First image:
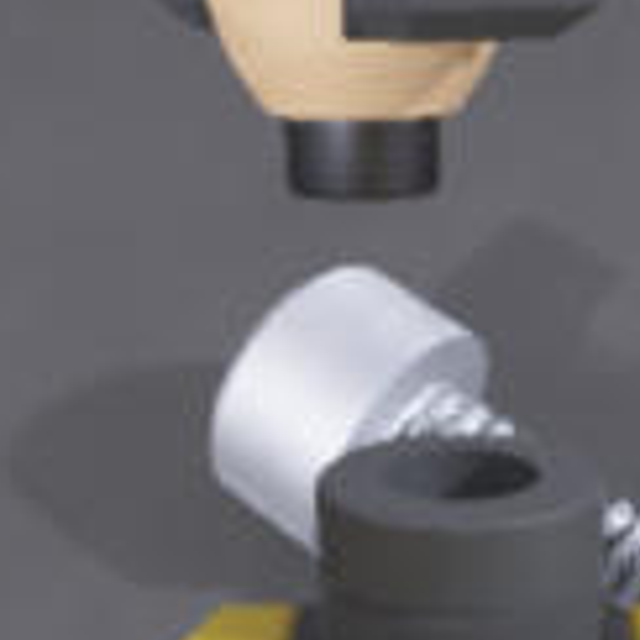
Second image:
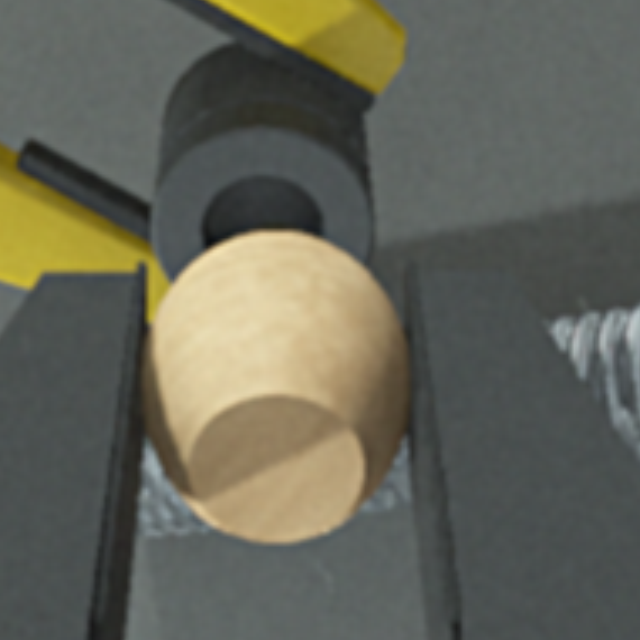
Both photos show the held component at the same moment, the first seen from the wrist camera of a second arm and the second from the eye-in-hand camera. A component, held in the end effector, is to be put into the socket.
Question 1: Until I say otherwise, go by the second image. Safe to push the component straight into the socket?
Not yet. Move the component 1.2 mm to the left and 6.7 mm further from the camera. Then push it straight in.
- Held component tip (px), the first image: [364, 190]
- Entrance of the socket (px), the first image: [460, 473]
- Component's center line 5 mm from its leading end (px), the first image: [362, 113]
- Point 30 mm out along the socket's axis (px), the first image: [458, 43]
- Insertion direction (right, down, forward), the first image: [0.01, 0.94, 0.34]
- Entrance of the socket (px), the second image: [263, 231]
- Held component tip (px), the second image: [276, 274]
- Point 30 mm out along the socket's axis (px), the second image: [261, 401]
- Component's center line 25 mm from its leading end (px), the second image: [276, 439]
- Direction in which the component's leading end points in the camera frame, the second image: [0.00, -0.40, 0.92]
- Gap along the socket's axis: 20.8 mm
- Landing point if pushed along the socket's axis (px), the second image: [275, 166]
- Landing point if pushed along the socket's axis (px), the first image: [372, 485]

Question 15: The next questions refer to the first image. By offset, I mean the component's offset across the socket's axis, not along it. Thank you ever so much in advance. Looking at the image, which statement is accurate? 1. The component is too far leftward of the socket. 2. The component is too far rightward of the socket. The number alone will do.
1

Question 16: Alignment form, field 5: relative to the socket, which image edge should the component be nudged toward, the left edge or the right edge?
Right edge
